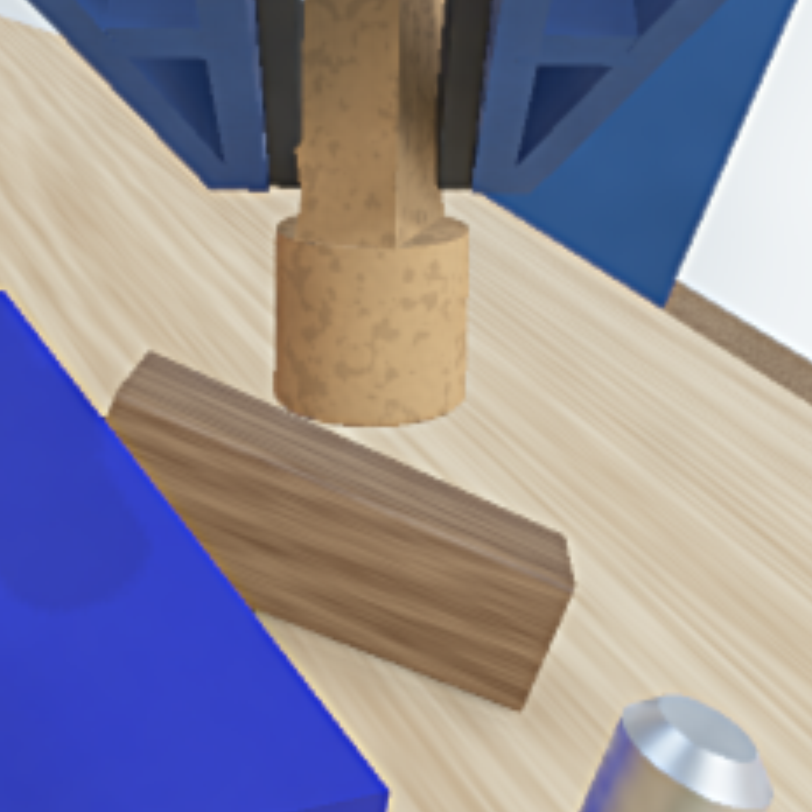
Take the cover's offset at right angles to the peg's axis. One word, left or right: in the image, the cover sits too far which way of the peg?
left
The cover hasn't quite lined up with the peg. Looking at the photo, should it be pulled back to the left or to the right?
It should be pulled back to the right.
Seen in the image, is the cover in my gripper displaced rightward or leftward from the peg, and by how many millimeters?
Leftward, 24.9 mm
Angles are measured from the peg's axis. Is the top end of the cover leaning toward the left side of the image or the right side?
Left side
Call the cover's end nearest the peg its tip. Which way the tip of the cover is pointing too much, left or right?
It points too much to the right.
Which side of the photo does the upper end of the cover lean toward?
The left.
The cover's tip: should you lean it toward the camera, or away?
toward
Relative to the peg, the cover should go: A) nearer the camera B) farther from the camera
A
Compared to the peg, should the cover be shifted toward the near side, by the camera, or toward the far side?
Toward the near side, 17.2 mm.
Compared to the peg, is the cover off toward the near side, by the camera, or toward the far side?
Toward the far side, 17.2 mm.
